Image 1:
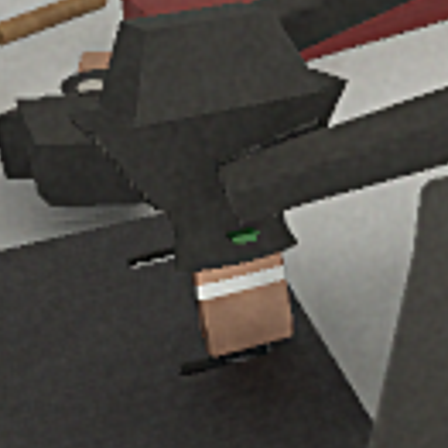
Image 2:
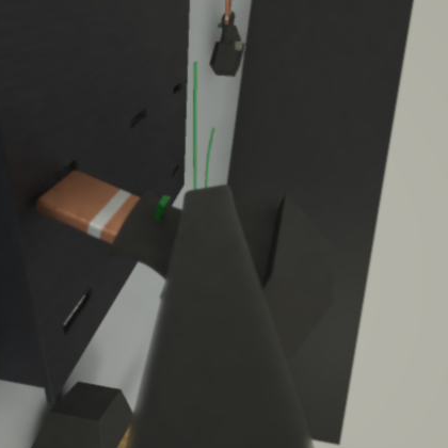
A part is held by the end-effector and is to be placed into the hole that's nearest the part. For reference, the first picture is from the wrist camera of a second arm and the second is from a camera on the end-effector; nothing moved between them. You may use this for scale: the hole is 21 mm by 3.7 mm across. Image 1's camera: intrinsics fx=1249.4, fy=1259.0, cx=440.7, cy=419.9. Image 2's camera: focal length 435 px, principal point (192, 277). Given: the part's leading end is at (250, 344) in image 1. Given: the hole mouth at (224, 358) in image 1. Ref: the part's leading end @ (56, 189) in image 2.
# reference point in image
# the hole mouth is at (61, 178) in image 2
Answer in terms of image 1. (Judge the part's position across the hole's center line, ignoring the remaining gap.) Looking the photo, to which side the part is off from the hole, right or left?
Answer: Right
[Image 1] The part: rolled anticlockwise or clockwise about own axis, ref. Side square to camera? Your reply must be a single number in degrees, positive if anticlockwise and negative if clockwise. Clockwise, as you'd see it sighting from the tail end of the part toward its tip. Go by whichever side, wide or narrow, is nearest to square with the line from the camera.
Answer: +16
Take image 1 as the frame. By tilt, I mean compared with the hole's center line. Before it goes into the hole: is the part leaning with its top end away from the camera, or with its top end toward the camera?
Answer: away
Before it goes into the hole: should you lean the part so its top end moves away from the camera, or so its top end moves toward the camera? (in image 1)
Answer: toward
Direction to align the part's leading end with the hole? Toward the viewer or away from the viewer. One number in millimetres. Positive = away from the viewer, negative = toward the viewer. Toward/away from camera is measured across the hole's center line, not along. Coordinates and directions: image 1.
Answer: -1.9
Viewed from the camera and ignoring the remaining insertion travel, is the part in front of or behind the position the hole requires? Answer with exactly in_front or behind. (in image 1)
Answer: behind
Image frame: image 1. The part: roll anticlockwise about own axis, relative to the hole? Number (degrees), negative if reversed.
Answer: +3
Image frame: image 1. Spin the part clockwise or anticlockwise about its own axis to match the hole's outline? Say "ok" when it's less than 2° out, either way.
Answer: clockwise
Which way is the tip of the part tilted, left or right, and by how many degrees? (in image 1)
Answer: Right, 3 degrees
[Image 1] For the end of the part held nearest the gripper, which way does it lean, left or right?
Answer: left
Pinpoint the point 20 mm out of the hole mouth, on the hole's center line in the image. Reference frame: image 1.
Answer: (214, 286)
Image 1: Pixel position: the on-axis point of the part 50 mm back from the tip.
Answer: (212, 122)
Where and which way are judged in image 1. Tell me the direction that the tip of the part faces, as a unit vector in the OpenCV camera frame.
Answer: [0.09, 0.89, 0.44]
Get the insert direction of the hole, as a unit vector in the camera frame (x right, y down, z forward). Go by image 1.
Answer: [-0.01, 0.74, 0.68]
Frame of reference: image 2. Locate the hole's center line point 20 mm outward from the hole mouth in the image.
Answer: (132, 186)
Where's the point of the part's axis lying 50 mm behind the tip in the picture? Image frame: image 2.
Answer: (235, 266)
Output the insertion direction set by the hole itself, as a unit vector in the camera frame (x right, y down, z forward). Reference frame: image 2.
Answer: [-0.98, -0.14, 0.15]
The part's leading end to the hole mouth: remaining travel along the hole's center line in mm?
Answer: 1.7 mm
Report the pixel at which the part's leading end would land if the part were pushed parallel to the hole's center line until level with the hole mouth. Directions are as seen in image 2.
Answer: (50, 188)
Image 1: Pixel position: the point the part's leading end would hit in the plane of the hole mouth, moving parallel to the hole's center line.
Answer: (251, 350)
